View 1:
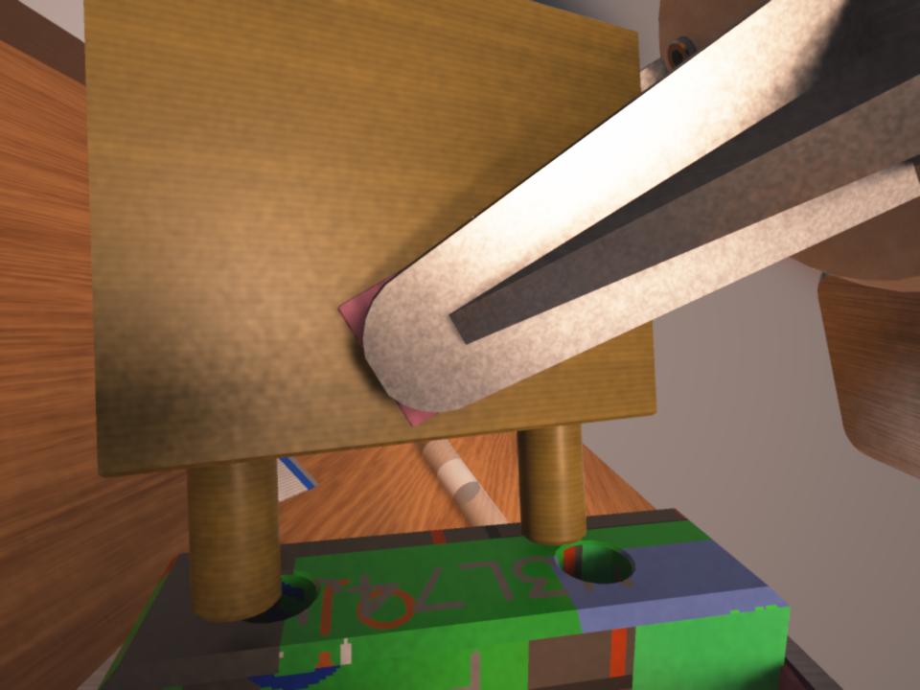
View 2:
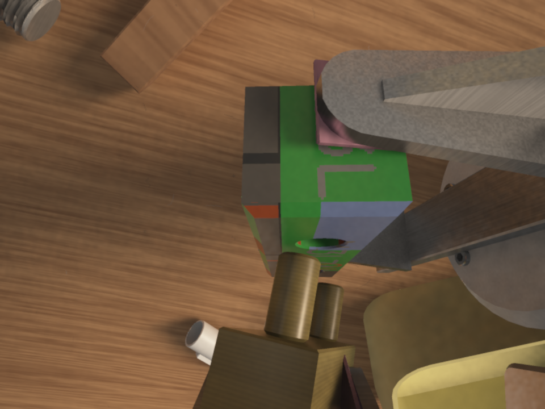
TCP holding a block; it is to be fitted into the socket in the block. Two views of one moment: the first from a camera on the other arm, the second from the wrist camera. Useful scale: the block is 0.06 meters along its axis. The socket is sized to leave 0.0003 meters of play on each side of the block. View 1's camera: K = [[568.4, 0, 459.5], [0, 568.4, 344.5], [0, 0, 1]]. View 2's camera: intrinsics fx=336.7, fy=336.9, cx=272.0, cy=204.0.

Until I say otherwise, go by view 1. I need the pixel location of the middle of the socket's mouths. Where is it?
[443, 576]
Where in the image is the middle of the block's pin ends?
[416, 566]
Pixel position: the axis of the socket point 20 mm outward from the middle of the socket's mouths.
[442, 403]
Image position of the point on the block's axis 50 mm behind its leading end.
[397, 105]
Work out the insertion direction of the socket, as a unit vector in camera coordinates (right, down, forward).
[0.00, 0.98, 0.18]
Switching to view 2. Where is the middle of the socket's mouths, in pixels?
[313, 261]
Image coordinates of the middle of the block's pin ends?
[318, 273]
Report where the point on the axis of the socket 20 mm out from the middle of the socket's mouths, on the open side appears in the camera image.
[316, 357]
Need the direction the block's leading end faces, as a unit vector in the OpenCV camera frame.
[0.20, -0.93, 0.31]
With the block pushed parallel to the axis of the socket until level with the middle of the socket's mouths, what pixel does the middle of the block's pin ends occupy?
[317, 263]
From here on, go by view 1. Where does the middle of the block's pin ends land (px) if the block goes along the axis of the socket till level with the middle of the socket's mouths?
[416, 586]
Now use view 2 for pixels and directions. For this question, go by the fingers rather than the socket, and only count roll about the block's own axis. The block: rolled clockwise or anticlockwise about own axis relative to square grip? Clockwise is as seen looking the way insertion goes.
anticlockwise
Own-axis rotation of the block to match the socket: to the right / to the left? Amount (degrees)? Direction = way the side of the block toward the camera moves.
right, 16.3 deg
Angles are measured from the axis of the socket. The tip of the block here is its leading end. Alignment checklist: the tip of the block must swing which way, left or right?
left
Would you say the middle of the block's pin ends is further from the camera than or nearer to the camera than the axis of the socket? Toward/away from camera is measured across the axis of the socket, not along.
further
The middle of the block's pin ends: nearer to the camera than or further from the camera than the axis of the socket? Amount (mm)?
further, 3.2 mm
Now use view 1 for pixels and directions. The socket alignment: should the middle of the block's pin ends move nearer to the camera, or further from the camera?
further
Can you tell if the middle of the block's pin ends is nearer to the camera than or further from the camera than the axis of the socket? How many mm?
nearer, 1.7 mm
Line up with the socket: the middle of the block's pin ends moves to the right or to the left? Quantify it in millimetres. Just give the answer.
right, 2.9 mm
